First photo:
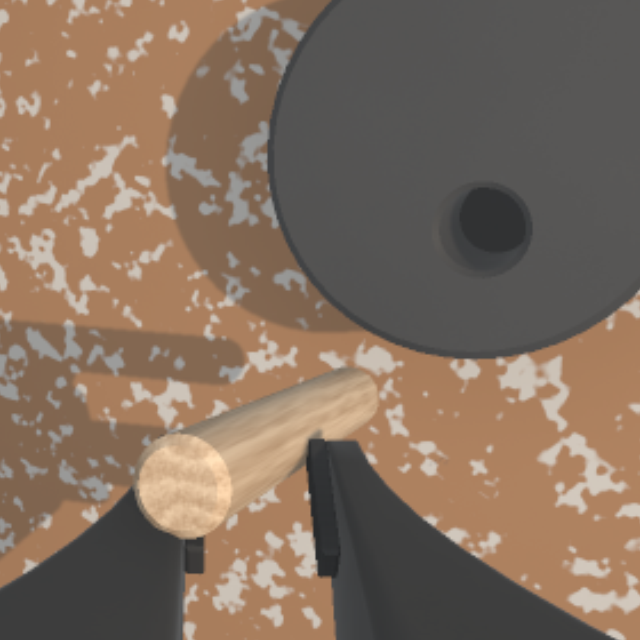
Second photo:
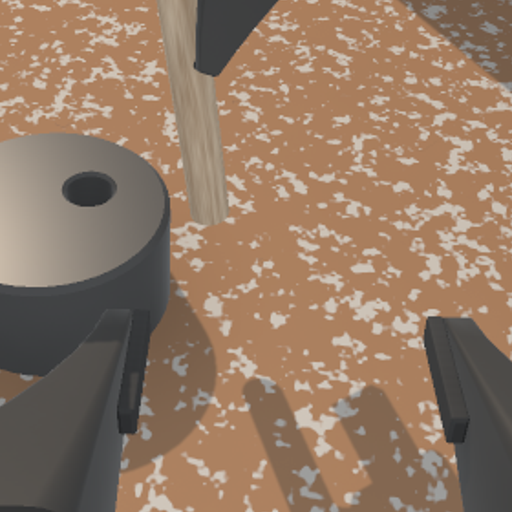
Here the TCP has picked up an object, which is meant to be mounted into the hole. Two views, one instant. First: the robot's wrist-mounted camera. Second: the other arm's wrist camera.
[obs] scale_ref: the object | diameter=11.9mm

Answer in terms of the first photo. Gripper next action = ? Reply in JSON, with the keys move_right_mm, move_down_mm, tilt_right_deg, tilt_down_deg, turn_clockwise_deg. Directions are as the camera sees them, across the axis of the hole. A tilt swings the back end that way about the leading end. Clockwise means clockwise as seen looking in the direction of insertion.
{"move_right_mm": 22.4, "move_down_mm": -33.1, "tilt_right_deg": 0, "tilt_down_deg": 8, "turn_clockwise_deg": 0}
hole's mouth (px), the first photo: (481, 230)
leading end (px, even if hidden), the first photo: (349, 396)
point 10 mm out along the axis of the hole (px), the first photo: (474, 235)
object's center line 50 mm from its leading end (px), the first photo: (273, 437)
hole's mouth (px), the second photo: (89, 188)
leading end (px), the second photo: (210, 214)
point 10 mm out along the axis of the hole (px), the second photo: (87, 163)
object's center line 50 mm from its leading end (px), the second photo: (191, 80)
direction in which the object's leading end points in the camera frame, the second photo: [0.09, 0.71, 0.70]
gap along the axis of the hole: 1 mm
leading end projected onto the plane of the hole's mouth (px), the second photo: (210, 216)
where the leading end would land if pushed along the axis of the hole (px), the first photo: (350, 395)
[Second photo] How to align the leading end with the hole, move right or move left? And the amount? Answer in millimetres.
left, 37 mm
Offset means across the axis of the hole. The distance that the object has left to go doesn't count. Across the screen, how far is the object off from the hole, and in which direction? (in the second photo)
37 mm to the right
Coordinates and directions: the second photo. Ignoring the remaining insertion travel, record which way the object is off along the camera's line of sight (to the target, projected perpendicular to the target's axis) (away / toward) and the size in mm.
Toward, 14 mm
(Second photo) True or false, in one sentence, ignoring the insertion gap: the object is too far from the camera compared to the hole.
False, it is not too far from the camera.
